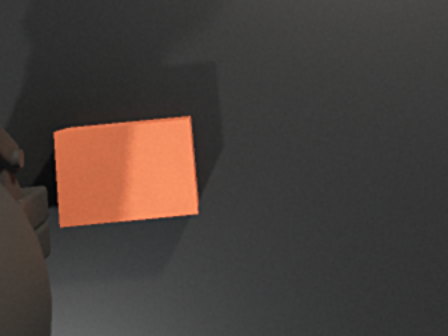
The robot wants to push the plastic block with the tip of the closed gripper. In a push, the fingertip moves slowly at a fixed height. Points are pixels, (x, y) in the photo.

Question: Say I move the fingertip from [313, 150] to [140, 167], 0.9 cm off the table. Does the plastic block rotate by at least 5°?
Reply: No
